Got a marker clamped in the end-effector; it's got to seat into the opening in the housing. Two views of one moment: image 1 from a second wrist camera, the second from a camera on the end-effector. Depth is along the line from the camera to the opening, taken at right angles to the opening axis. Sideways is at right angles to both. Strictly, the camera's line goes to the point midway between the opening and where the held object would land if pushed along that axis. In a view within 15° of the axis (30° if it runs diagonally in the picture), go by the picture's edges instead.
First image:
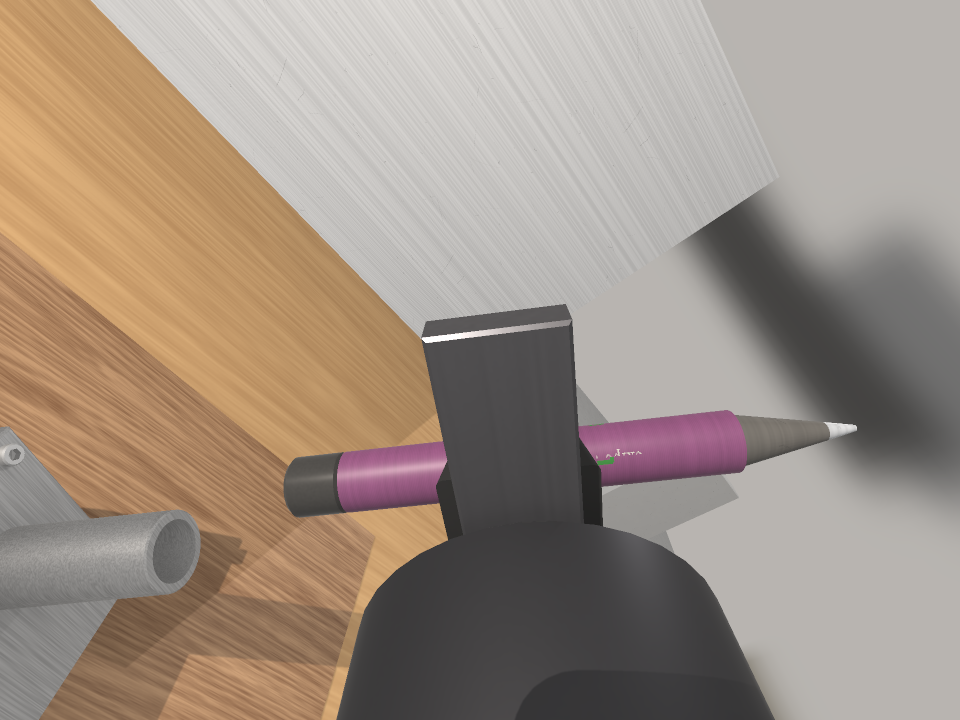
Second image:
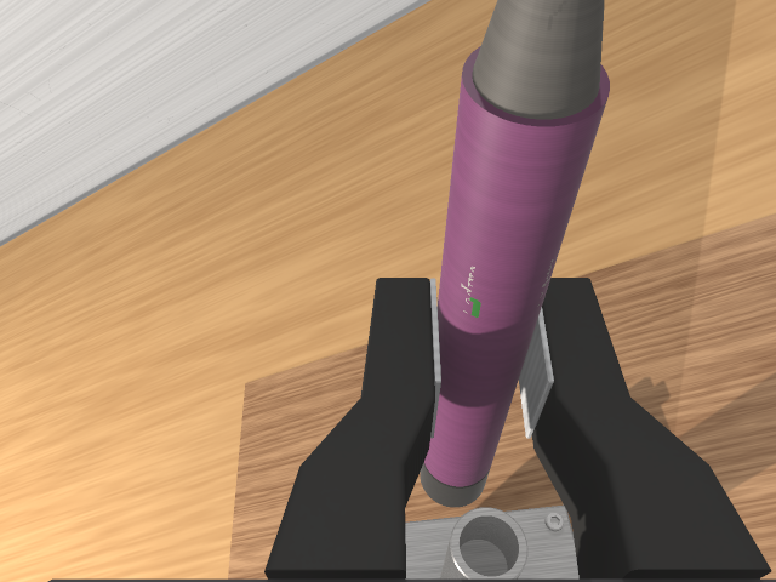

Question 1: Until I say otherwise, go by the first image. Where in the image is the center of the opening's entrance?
[175, 550]
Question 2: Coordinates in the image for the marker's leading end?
[295, 487]
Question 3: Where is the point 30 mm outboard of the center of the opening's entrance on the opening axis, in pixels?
[288, 539]
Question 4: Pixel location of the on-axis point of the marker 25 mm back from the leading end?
[392, 477]
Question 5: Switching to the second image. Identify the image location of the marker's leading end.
[452, 476]
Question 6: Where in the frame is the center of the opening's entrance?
[489, 545]
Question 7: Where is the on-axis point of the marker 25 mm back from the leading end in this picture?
[462, 429]
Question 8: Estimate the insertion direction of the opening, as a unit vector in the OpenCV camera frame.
[0.00, 0.59, 0.81]
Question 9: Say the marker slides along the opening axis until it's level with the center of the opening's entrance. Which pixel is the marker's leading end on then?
[442, 524]
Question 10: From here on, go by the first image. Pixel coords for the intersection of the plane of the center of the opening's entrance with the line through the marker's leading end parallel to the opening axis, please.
[168, 500]
